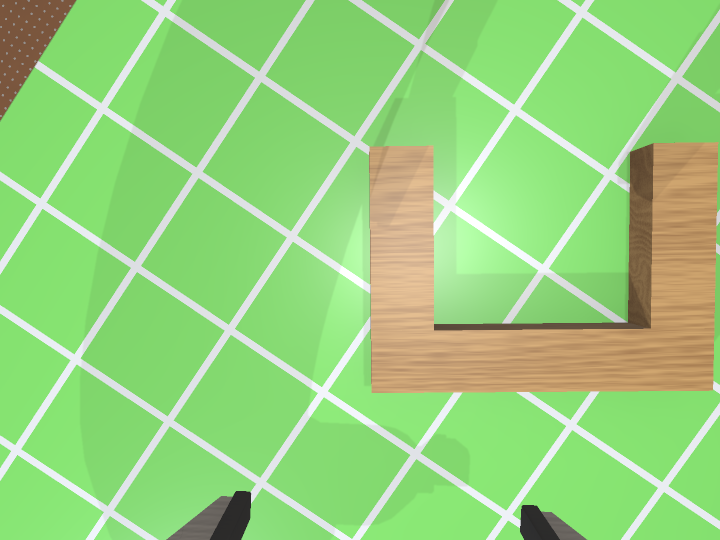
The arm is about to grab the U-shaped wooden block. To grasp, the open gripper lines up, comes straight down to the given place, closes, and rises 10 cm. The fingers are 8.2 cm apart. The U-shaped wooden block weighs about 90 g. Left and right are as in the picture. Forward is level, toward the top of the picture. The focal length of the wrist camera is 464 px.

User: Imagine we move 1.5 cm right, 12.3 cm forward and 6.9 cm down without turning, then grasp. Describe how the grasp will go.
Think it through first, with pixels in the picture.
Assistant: Open fingertips: (320, 147) and (506, 155)
Their height above the table: 1.2 cm
Way in: clear.
The fingers overlap it by 0.5 cm from their tips.
Width at the pads: 2.7 cm
Once gripped, the pads press on it head-on.
Weight: about 90 g
Center of mass: (534, 295), 8.8 cm horizontally from the middle of where it's gripped
The pads can hold that.
Answer: It's held firmly, and lifts cleanly.

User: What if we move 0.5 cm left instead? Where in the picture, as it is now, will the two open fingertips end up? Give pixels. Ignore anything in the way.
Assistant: (234, 505) and (503, 518)

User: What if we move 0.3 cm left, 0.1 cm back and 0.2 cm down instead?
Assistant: (243, 503) and (508, 516)
